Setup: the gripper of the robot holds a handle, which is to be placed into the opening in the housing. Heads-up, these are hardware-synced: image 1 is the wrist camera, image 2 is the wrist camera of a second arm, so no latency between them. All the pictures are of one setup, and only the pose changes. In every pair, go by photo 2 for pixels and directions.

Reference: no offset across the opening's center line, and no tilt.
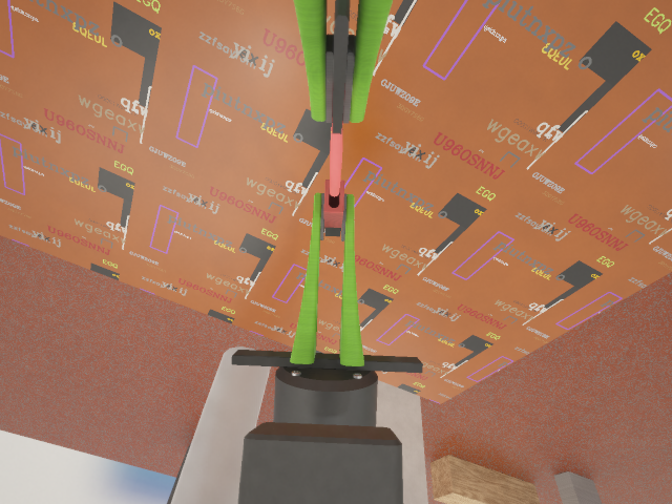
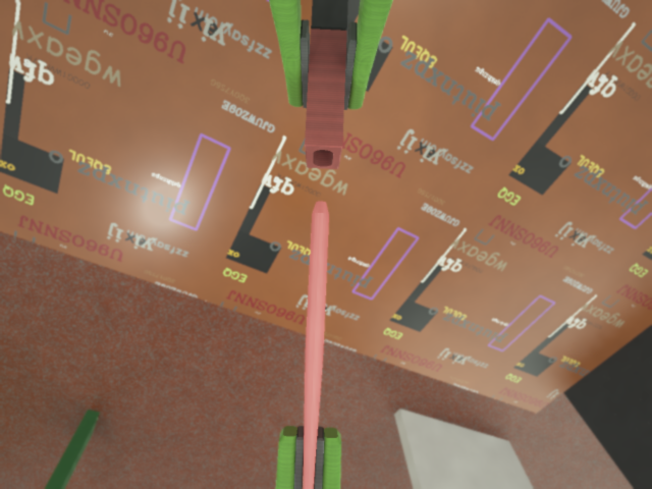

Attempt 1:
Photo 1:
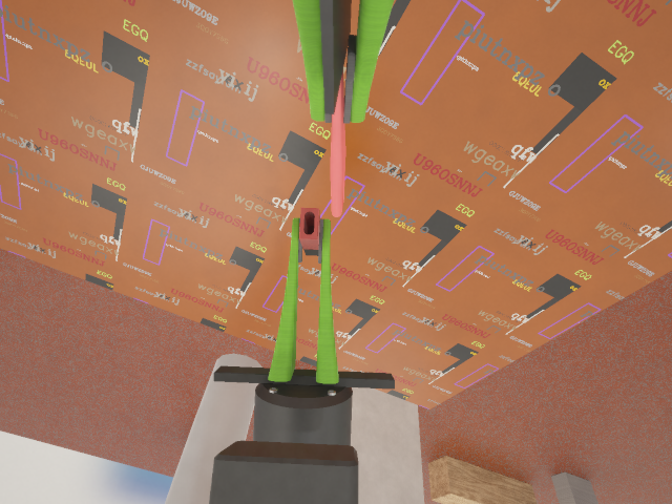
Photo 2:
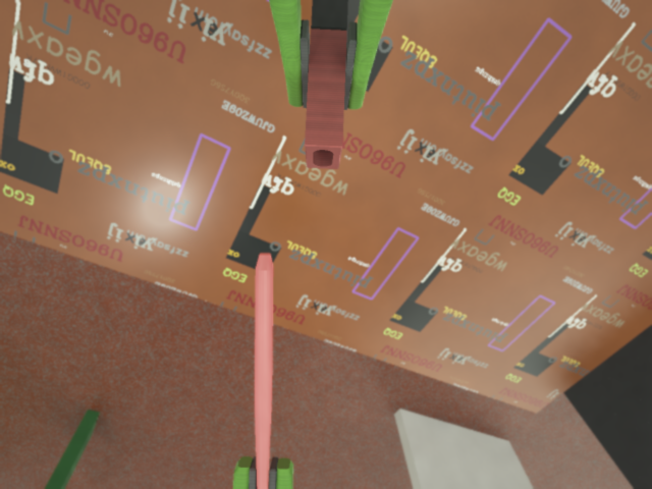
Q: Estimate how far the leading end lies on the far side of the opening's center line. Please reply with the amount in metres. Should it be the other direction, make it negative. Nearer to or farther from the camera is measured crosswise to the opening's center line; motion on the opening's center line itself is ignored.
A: 0.002
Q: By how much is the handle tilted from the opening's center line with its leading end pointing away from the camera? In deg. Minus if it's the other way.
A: -10.6
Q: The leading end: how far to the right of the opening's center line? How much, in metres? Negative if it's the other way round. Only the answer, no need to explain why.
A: -0.016

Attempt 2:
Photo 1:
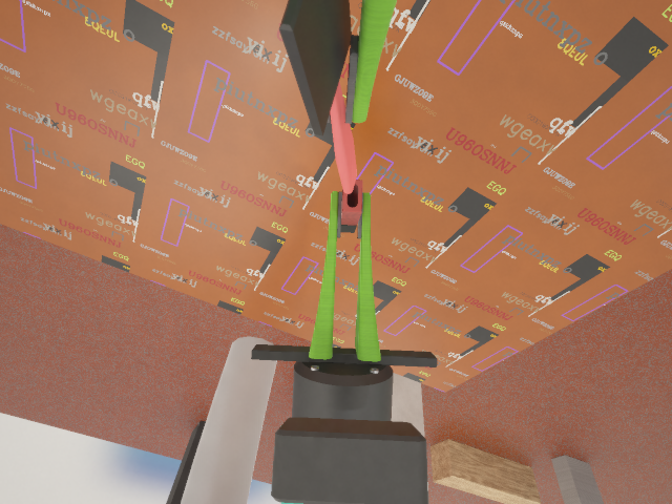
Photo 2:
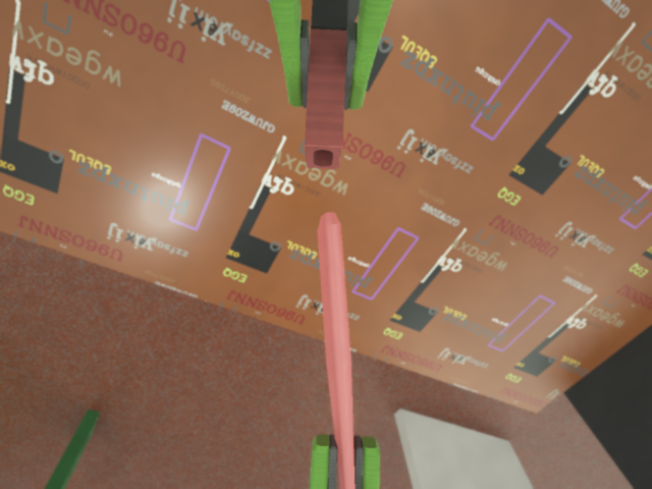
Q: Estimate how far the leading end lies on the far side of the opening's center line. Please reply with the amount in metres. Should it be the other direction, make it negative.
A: 0.001
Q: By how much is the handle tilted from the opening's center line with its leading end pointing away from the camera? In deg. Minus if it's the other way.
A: -0.6
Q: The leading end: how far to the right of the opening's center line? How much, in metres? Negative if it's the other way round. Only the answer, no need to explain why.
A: 0.002
